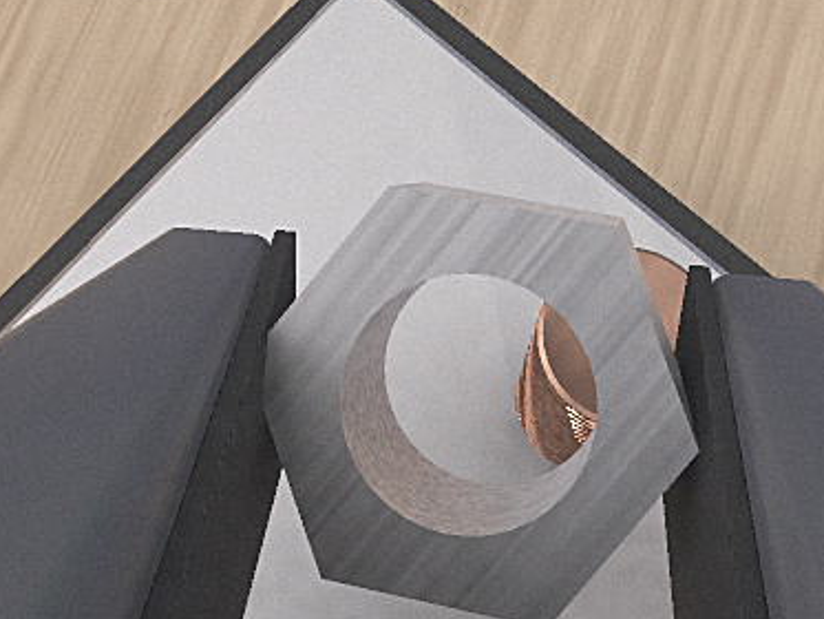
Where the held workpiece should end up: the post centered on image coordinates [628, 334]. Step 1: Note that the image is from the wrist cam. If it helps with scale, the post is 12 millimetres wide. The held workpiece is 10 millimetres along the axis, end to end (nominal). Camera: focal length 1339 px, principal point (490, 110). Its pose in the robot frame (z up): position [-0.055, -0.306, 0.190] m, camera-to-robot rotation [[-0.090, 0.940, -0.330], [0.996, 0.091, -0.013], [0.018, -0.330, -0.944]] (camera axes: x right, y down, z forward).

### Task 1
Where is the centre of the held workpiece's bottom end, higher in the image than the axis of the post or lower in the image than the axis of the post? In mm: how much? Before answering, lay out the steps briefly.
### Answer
Bottom at (495, 371), post at (628, 334)
Gap along the axis ≈ 9.9 mm
Pushed straight on, it lands at (491, 394)
Its miss has a component of 60.1 px toward the bottom of the picture
Scale that way ≈ 16.04 px/mm
Offset = 60.1 / 16.04 = 3.7 mm
Final answer: 3.7 mm lower
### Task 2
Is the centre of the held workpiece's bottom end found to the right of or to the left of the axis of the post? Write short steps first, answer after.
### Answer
Bottom at (495, 371), post at (628, 334)
Gap along the axis ≈ 9.9 mm
Pushed straight on, it lands at (491, 394)
Its miss has a component of 137.9 px to the left
Scale that way ≈ 15.91 px/mm
Offset = 137.9 / 15.91 = 8.7 mm
Final answer: Left
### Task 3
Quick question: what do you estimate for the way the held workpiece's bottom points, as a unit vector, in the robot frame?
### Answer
[-0.30, 0.12, -0.94]
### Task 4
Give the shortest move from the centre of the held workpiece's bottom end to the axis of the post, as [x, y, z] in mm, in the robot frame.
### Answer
[-4.5, 8.3, 0.0]
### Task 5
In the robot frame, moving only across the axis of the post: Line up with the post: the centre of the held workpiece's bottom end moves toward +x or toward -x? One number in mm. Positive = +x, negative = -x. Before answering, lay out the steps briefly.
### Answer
Move to the right ≈ 8.7 mm, along [-0.09, 1.00, 0.00]
Move toward the bottom of the picture ≈ -3.7 mm, along [1.00, 0.09, 0.00]
x: 8.7 × -0.09 + -3.7 × 1.0 = -4.5 mm
Final answer: -4.5
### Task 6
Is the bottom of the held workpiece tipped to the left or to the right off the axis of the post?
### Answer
Right
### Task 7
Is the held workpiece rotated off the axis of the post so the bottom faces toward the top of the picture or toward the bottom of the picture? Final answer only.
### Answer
Up
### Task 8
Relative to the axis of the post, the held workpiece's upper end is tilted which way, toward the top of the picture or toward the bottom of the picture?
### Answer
Down
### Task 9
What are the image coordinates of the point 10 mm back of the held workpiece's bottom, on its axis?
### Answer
(467, 403)
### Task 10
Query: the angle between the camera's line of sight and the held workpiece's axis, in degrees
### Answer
12
